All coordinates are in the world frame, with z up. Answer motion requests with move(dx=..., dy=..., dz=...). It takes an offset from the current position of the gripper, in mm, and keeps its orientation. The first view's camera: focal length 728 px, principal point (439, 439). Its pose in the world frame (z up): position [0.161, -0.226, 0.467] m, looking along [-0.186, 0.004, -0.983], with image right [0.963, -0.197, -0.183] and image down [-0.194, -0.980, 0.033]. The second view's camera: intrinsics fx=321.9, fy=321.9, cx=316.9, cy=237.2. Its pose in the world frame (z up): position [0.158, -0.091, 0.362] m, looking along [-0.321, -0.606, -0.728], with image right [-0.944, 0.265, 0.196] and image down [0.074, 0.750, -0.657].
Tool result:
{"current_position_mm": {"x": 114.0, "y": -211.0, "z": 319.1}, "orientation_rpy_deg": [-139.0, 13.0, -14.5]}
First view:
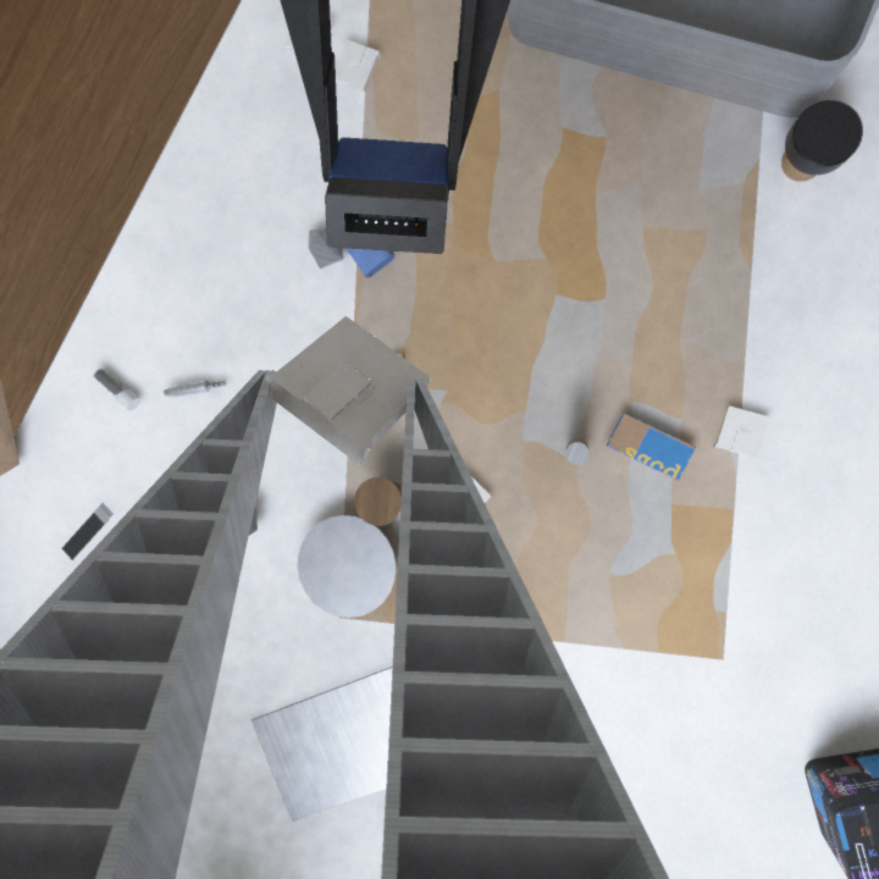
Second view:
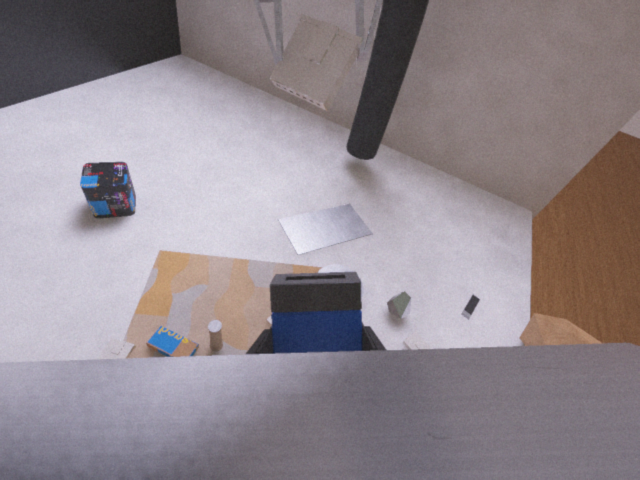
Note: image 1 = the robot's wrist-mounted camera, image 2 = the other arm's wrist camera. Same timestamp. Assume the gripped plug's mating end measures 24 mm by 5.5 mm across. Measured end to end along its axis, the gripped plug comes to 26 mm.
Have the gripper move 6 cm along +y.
move(dx=0.0, dy=60.0, dz=0.0)

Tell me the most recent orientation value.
[-139.0, 13.0, -14.5]
